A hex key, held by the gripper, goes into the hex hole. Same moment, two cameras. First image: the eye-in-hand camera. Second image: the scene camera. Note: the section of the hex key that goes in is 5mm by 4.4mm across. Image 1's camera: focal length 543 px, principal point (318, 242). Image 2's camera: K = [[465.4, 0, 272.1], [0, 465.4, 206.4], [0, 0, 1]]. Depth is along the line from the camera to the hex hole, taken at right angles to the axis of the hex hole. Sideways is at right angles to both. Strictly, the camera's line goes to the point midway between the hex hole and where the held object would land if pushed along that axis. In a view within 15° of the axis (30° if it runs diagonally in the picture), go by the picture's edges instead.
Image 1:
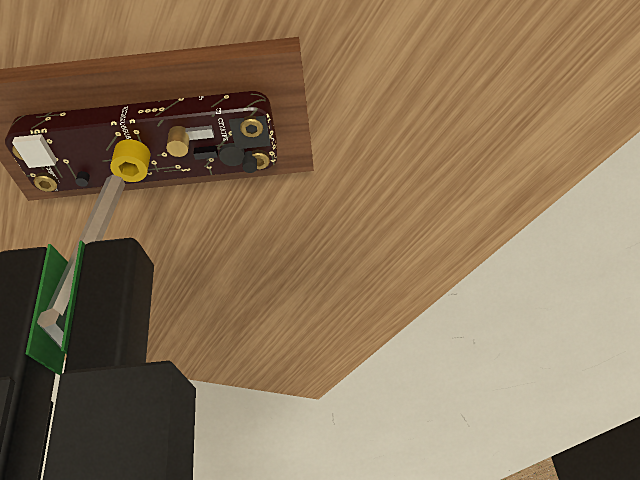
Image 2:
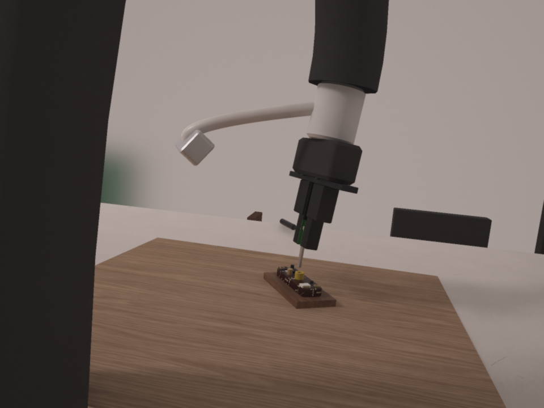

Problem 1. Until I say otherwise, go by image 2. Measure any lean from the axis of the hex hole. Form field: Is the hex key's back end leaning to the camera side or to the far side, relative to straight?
The back end leans 8° to the camera side.

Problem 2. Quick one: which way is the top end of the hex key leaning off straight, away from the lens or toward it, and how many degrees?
Toward the lens, 8°

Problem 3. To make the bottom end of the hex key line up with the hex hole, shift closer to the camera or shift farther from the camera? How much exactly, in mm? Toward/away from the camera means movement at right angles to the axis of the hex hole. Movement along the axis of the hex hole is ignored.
farther, 2 mm

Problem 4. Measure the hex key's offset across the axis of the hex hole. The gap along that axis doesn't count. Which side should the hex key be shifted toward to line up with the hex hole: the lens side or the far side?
the far side

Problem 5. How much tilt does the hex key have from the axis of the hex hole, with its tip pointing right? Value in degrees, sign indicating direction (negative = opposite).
-4

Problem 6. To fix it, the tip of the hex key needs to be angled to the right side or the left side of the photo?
It needs to be angled to the right side.
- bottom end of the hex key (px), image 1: (116, 180)
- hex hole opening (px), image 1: (128, 169)
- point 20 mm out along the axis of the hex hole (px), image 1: (117, 221)
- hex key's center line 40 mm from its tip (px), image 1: (61, 304)
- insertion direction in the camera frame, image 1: [-0.07, -0.77, 0.63]
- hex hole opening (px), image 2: (299, 272)
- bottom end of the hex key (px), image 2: (299, 267)
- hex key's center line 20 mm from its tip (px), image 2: (302, 250)
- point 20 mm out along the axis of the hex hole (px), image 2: (301, 254)
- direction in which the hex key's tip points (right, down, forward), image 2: [-0.14, 0.95, 0.29]
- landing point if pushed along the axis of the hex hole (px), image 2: (298, 272)
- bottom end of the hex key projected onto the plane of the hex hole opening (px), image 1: (120, 164)
